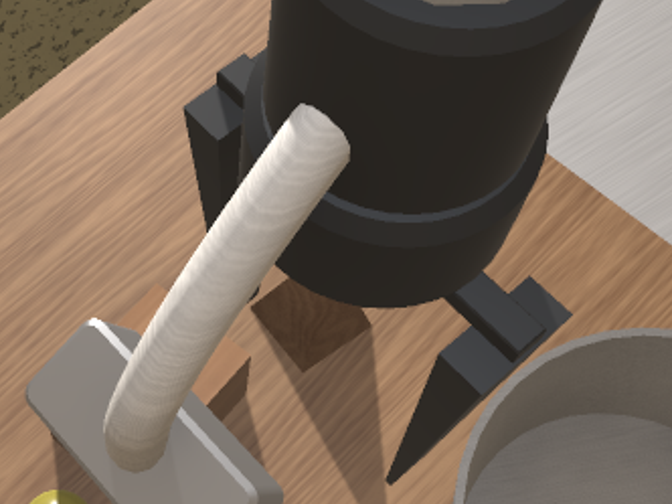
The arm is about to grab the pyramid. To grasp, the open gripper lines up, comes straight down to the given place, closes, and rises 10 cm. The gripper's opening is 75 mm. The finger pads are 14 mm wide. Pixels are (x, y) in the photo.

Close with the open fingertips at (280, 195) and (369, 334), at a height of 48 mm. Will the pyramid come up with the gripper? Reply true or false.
true
